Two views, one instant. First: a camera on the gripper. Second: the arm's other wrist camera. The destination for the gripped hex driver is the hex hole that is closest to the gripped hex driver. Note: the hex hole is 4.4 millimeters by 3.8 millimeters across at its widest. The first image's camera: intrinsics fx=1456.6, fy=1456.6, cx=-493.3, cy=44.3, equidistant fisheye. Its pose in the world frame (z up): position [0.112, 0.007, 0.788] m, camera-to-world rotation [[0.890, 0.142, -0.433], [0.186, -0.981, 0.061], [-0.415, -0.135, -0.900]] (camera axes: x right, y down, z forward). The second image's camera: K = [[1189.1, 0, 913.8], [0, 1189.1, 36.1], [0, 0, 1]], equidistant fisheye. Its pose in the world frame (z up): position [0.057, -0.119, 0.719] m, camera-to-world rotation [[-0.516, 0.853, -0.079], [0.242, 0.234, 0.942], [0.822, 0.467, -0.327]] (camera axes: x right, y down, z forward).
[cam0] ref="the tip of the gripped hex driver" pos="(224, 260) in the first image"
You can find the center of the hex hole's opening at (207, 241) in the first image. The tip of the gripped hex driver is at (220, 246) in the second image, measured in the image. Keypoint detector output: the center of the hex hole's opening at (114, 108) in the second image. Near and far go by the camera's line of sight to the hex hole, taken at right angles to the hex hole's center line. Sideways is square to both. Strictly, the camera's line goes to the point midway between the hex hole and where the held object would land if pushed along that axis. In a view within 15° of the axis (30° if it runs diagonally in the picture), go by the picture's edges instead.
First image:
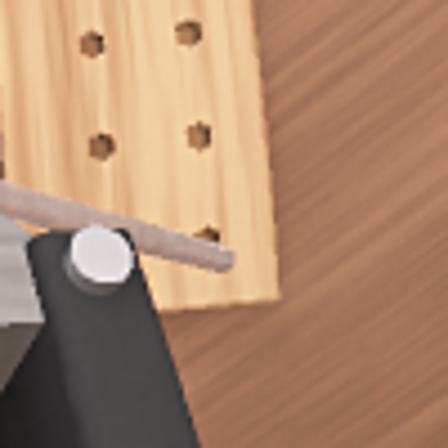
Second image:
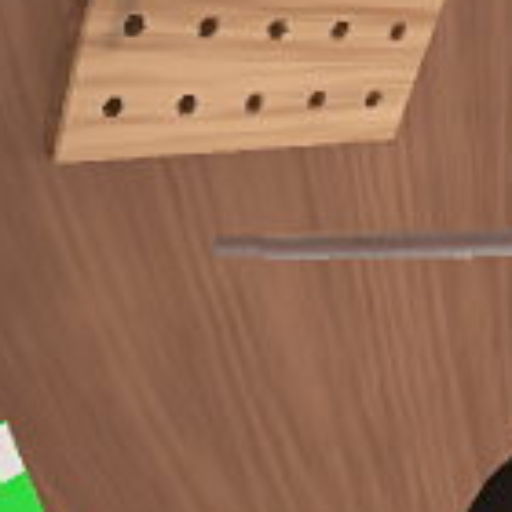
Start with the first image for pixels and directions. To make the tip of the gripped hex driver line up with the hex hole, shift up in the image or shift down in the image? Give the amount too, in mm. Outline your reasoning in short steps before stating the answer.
Tip at (224, 260), hex hole at (207, 241)
Gap along the axis ≈ 40.5 mm
Pushed straight in, it lands at (208, 258)
Its miss has a component of 16.9 px down in the image
Scale that way ≈ 6.58 px/mm
Offset = 16.9 / 6.58 = 2.6 mm
Answer: Up, 2.6 mm
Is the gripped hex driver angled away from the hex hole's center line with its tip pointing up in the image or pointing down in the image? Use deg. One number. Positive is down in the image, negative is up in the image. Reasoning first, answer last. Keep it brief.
Tip at (224, 260)
30 mm back along its center line: (91, 223)
If it were straight, that would be at (242, 262)
The difference has a component of 46.1 px up in the image
At about 9.3 px/mm, that's 46.1 / 9.3 = 5.0 mm
Its rear end leans asin(5.0 / 30) = 10° that way, so its tip points down in the image
Answer: 10
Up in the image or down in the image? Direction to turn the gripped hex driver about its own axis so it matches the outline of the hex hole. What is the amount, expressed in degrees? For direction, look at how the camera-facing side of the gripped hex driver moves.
Can't tell exactly from this view: somewhere between 24 degrees up and 21 degrees down. A closer look or another angle would help.
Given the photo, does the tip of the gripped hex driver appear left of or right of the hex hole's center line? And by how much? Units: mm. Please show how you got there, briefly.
Tip at (224, 260), hex hole at (207, 241)
Gap along the axis ≈ 40.5 mm
Pushed straight in, it lands at (208, 258)
Its miss has a component of 0.5 px right
Scale that way ≈ 6.35 px/mm
Offset = 0.5 / 6.35 = 0.1 mm
Answer: Right, 0.1 mm
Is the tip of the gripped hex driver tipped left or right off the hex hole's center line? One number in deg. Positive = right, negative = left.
33
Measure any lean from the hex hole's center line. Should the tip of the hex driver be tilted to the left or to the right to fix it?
The tip should be tilted to the left.
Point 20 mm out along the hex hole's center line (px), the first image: (215, 240)
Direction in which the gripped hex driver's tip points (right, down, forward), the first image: [0.84, 0.24, 0.49]
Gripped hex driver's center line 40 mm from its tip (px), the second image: (434, 243)
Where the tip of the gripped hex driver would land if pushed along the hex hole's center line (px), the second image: (101, 108)
